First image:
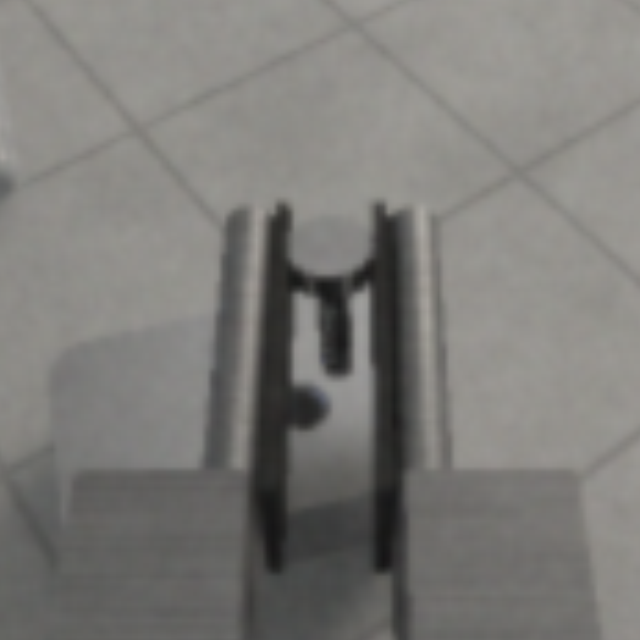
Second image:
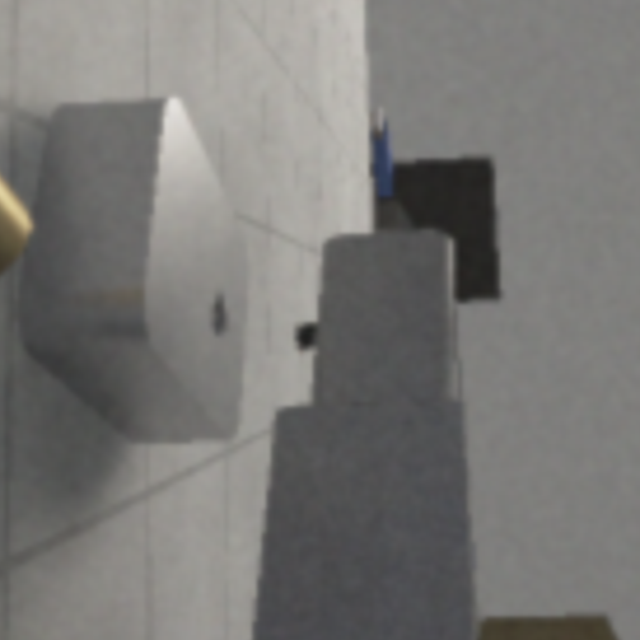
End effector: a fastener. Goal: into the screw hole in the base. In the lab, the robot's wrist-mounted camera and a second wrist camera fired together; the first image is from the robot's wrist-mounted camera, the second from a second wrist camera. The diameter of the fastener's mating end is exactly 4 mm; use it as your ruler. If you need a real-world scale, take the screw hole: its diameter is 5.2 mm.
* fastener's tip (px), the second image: x=296, y=338
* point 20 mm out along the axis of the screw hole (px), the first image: x=297, y=311

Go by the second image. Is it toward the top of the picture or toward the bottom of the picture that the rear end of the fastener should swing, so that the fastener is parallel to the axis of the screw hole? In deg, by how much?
Hard to tell from this view: somewhere between 14 degrees up and 22 degrees down. A closer look or another angle would help.
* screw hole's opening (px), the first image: x=302, y=407
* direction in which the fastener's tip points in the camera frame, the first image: [0.04, 0.79, 0.62]
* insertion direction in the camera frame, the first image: [0.00, 0.71, 0.71]

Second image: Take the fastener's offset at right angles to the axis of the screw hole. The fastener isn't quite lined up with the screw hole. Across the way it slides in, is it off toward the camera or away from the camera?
away
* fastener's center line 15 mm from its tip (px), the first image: x=332, y=278
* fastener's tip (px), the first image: x=338, y=367

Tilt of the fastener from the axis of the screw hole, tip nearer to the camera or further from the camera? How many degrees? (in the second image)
Can't tell exactly from this view: probably between 29 degrees nearer and 7 degrees further. I'd look again from closer, or from another side.
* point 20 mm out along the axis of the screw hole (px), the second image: x=373, y=312
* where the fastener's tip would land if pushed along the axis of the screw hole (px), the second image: x=226, y=341
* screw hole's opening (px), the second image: x=219, y=318
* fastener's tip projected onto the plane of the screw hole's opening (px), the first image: x=338, y=409
